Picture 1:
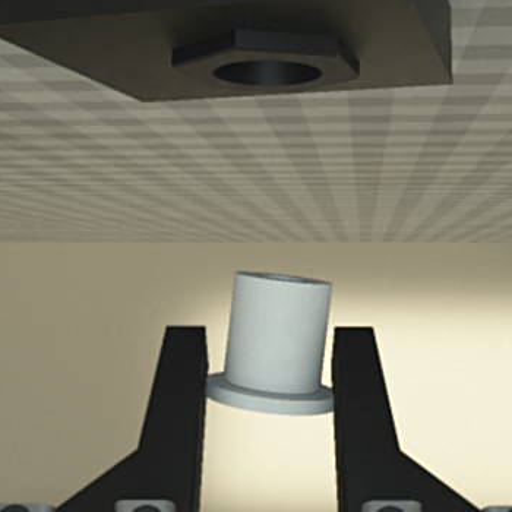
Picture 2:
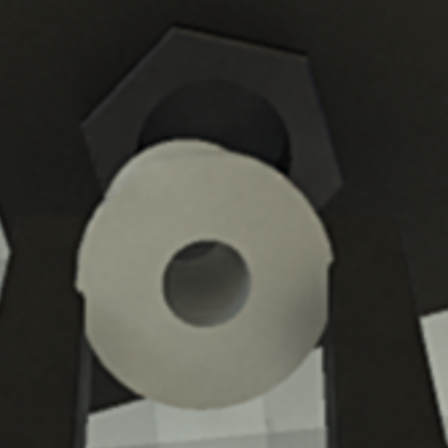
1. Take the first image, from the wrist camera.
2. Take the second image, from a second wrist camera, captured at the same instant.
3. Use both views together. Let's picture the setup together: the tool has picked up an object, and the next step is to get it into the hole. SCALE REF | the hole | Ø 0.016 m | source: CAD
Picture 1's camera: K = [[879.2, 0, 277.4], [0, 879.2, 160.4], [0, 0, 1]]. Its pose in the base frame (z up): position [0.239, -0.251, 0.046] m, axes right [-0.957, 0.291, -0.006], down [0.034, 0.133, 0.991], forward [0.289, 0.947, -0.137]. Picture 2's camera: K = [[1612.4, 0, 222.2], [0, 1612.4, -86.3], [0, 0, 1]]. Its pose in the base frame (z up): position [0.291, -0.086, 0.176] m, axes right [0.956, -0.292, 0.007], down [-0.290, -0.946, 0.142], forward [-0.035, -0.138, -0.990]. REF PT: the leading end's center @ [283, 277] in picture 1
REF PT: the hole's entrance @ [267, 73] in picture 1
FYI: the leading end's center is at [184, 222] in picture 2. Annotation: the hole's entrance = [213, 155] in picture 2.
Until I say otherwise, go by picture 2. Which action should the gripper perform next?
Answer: Tilt the object's back end 6.2° to the left and 4.4° away from the viewer, pivoting on its leading end. Shift the object 2.6 mm to the right and 2.9 mm away from the viewer. Then slide it straight in.
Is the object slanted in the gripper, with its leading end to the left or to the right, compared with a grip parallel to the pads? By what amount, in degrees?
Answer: Left, 6.3°
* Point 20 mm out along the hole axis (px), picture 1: [266, 211]
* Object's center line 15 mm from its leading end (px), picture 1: [271, 382]
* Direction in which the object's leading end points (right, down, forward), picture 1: [0.12, -0.99, 0.06]
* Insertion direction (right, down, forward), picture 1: [0.01, -0.99, 0.14]
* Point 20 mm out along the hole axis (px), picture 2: [214, 220]
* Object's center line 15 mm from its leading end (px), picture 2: [203, 274]
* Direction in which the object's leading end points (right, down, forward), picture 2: [-0.12, -0.07, 0.99]
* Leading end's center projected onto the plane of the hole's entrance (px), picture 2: [189, 127]
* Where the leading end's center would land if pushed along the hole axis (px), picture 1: [284, 78]
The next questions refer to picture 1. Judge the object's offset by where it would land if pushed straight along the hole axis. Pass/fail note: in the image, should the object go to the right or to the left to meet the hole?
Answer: To the left
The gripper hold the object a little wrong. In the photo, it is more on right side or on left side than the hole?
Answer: Right side
